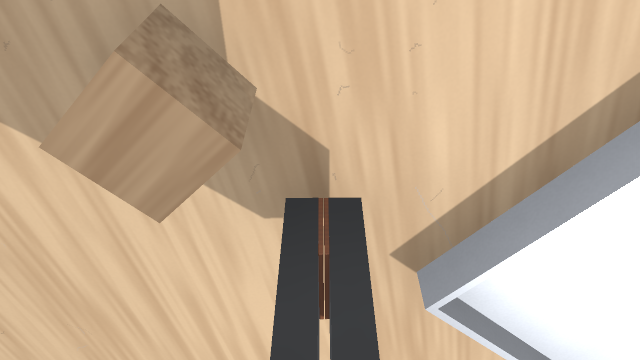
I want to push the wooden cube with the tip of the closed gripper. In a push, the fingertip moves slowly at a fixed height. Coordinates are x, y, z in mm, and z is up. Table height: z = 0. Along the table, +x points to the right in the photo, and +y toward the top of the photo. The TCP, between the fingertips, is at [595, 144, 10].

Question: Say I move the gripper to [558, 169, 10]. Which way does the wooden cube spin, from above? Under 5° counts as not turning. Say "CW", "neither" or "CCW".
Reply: CW
